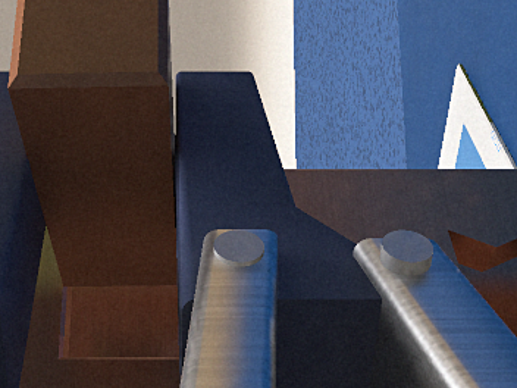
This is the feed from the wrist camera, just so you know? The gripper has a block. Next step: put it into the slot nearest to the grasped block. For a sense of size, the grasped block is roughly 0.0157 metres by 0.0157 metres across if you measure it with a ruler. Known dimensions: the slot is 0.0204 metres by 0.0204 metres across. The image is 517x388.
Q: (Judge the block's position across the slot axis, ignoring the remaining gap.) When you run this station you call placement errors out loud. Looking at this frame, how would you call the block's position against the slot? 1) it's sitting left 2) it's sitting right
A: 1
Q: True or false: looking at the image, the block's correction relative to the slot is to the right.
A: True
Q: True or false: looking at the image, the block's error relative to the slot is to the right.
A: False
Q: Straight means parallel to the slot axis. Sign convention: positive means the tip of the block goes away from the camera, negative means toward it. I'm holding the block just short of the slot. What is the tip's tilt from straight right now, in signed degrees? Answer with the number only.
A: 2.0
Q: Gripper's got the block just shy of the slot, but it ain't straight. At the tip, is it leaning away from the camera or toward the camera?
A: Away
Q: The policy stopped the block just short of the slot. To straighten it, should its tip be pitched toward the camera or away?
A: Its tip should be pitched toward the camera.
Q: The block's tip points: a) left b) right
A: b
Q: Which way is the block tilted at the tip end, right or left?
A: Right
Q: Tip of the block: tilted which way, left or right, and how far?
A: 2.2° to the right
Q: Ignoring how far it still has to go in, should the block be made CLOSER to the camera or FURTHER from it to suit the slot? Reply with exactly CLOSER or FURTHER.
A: CLOSER
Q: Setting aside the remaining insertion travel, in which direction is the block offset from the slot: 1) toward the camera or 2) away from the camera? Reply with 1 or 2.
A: 2
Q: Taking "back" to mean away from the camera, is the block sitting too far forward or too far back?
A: too far back
